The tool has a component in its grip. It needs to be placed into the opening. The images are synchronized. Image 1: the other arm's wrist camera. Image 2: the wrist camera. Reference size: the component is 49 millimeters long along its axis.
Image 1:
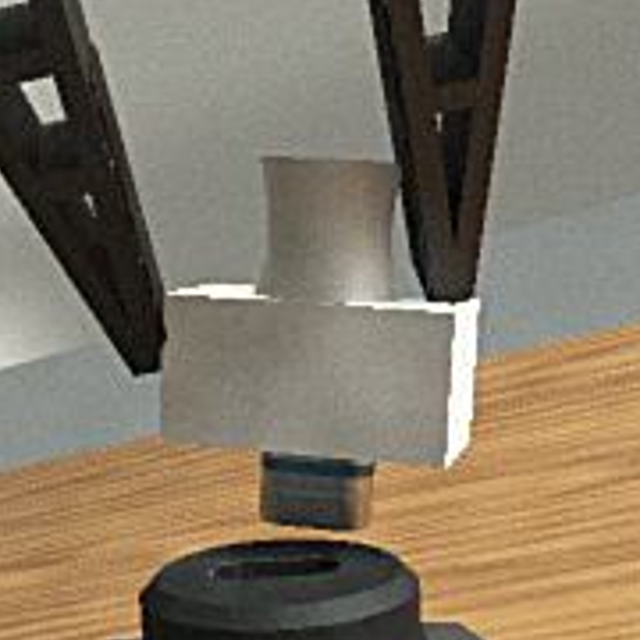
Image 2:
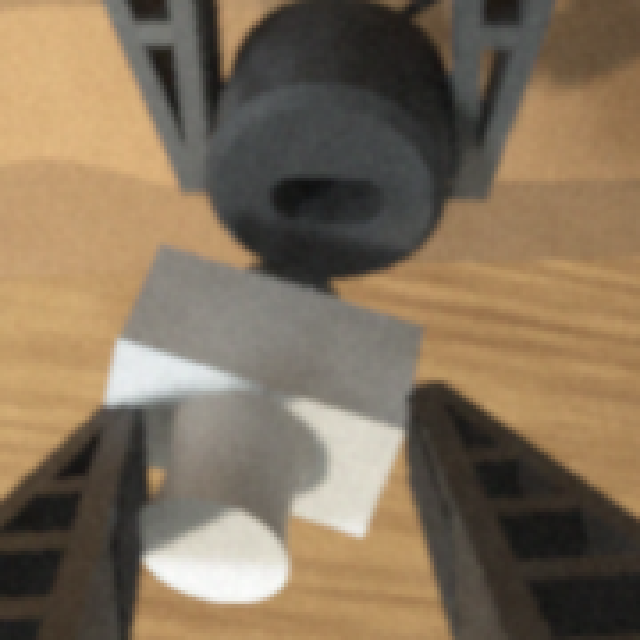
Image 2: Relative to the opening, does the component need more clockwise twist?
No.

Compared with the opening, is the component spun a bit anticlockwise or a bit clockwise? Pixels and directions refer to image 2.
clockwise

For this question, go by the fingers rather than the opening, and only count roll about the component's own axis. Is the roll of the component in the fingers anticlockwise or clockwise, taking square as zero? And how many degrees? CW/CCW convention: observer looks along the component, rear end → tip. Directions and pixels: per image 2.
15 degrees clockwise

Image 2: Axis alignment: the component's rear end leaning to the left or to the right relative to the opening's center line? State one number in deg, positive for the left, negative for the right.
6

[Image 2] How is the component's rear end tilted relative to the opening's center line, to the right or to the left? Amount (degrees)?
6 degrees left

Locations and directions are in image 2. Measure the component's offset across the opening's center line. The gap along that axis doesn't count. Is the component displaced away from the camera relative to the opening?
Yes

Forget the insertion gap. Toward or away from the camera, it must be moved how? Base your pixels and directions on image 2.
Toward the camera
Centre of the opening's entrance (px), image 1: x=273, y=567
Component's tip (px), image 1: x=314, y=522
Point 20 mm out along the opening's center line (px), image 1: x=265, y=412
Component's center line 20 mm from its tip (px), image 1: x=321, y=378
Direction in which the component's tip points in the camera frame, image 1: [-0.05, 0.99, 0.15]
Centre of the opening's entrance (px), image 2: x=328, y=201
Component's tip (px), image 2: x=291, y=286
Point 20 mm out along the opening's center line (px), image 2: x=315, y=293
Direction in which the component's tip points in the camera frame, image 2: [0.22, -0.55, 0.80]
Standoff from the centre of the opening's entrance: 2 mm
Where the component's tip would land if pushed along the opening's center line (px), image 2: x=292, y=278
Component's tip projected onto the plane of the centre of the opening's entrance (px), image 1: x=315, y=536
